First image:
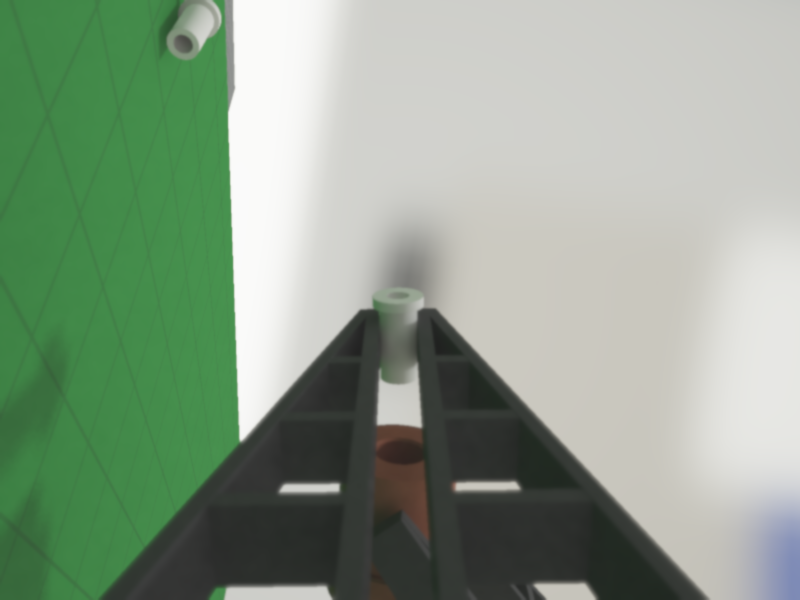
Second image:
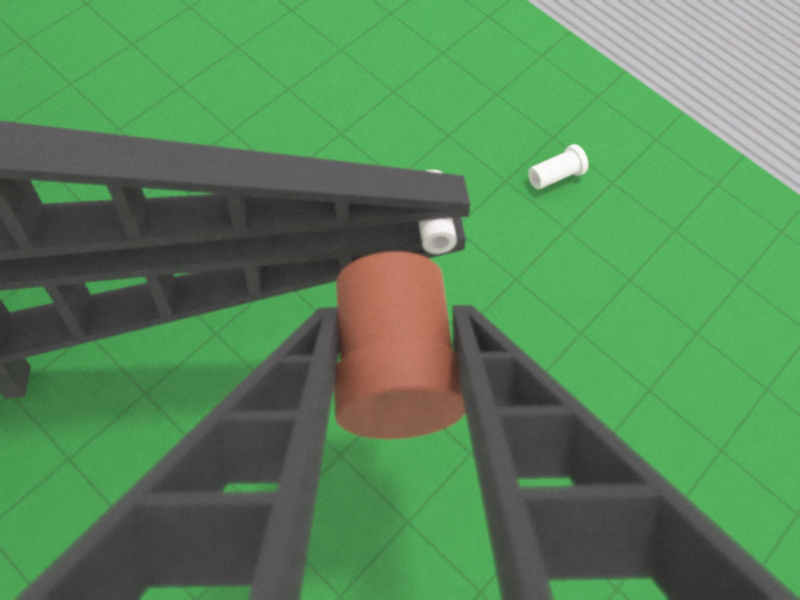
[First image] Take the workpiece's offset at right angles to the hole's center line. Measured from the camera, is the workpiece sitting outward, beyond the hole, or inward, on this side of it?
Outward
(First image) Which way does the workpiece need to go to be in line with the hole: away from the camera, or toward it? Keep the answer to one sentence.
It needs to go toward the camera.
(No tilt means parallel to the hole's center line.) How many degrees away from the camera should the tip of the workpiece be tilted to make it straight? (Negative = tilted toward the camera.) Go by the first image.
-2°
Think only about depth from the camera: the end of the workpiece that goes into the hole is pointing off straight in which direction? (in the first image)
Away from the camera
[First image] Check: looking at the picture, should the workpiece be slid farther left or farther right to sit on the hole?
Farther right
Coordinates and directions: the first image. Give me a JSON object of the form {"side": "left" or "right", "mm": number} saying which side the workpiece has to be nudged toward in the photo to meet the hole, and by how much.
{"side": "right", "mm": 2}
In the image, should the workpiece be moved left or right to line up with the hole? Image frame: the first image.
Right
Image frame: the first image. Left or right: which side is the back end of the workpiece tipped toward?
Left
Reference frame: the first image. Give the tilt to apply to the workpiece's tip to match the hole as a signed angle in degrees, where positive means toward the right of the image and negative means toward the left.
-5°
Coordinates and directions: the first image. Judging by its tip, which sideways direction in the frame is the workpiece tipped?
Right
